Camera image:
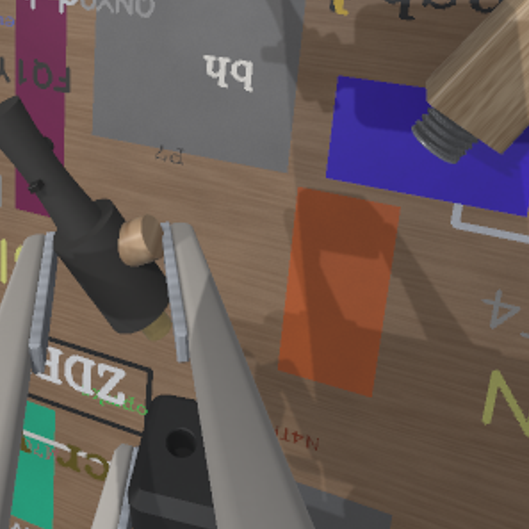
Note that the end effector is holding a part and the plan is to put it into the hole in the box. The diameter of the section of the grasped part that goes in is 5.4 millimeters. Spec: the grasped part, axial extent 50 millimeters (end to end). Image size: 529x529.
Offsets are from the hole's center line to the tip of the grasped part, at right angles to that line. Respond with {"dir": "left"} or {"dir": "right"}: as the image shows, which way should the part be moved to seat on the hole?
{"dir": "right"}

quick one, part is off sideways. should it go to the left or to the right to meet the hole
to the right

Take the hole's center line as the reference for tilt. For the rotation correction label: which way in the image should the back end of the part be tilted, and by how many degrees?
Right, 27.3°

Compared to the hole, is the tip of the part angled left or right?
Right.

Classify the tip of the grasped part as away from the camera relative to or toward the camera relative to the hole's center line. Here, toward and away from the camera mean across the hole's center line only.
away

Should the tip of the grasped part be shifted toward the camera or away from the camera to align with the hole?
toward

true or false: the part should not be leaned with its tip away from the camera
false

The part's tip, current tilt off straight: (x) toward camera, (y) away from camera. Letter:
x

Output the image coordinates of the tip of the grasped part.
(159, 329)

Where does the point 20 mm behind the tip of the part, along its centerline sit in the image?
(98, 246)

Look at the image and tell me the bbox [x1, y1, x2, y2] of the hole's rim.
[166, 428, 195, 456]

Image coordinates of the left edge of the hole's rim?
(166, 443)

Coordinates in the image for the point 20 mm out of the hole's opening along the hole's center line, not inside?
(175, 374)

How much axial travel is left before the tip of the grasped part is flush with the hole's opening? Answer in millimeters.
29 mm

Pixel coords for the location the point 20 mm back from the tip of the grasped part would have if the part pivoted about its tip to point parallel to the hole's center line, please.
(151, 246)

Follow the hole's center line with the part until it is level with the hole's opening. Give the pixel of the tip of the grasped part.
(169, 431)

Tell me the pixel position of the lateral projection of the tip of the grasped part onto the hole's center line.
(172, 340)
